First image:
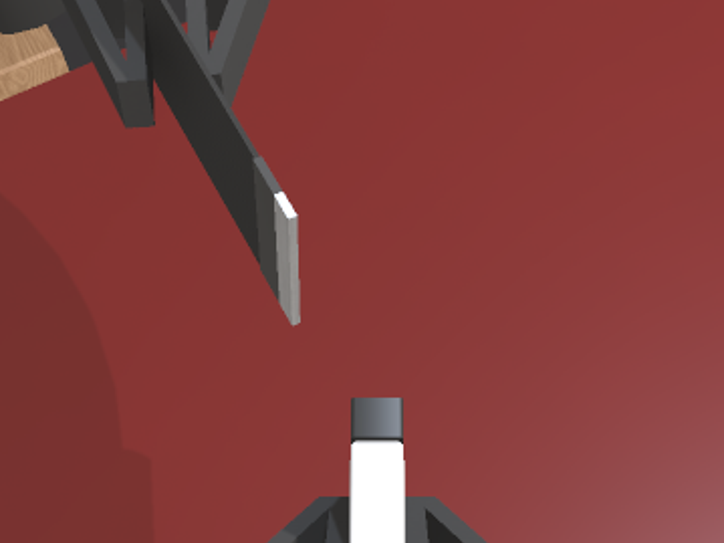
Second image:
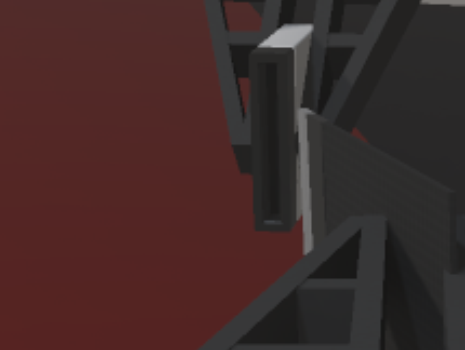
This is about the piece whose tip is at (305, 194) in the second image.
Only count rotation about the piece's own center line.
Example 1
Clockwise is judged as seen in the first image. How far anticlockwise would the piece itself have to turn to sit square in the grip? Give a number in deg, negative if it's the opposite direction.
2
